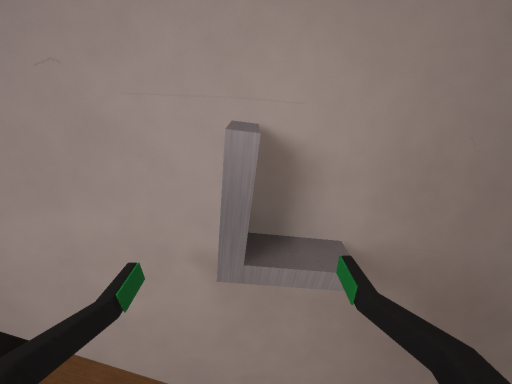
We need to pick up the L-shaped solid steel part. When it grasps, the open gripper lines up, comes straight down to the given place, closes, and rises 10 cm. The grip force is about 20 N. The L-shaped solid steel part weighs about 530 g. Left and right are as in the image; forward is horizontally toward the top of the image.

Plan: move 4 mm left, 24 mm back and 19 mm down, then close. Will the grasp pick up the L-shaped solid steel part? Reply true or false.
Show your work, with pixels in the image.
Open fingertips: [158, 274] and [314, 269]
Their height above the table: 14 mm
Way in: a finger hits the L-shaped solid steel part at [322, 289].
Answer: false
